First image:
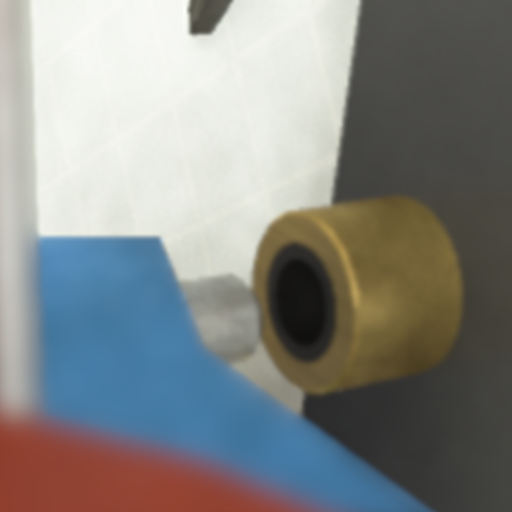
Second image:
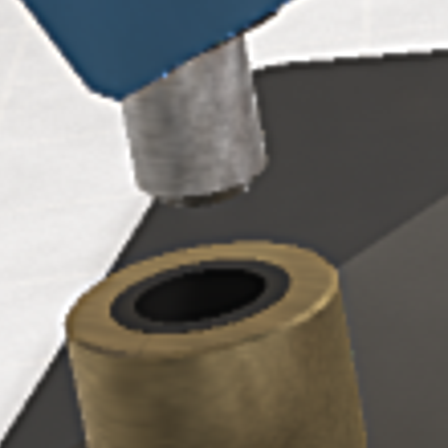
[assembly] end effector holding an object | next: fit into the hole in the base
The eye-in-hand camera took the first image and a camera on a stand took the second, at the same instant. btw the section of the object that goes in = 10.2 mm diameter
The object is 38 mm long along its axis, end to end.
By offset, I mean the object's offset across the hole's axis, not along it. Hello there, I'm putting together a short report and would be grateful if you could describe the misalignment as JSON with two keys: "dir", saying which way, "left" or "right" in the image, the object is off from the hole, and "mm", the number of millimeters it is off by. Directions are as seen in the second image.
{"dir": "right", "mm": 1.8}

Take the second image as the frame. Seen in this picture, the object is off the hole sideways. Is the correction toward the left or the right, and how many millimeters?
Toward the left, 1.8 mm

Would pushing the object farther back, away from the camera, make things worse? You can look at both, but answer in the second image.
No

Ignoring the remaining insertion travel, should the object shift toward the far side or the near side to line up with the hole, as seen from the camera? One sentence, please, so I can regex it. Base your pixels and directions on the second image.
It should shift toward the far side.

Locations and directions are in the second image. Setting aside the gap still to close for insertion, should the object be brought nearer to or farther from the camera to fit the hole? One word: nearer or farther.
farther
